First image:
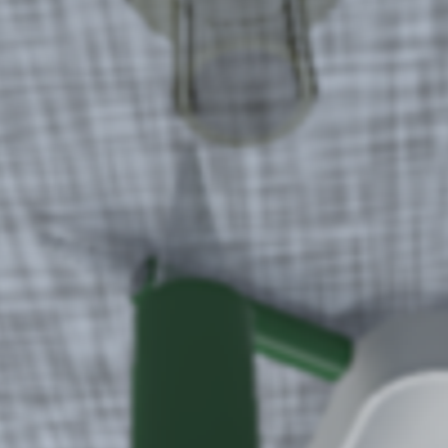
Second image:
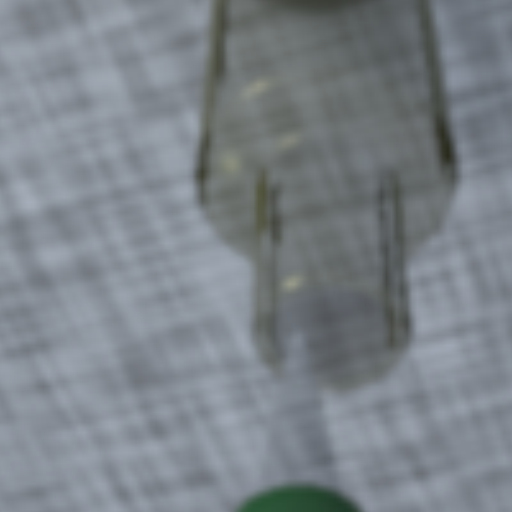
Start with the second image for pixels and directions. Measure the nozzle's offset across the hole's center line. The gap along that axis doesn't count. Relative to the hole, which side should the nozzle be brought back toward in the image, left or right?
Right
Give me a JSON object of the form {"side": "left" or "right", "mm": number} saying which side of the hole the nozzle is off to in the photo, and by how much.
{"side": "left", "mm": 3.8}
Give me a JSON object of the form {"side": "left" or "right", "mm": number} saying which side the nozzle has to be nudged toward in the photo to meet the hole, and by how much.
{"side": "right", "mm": 3.8}
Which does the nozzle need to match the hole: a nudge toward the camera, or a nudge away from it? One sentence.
It needs a nudge away from the camera.
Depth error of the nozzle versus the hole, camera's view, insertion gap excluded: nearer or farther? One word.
nearer
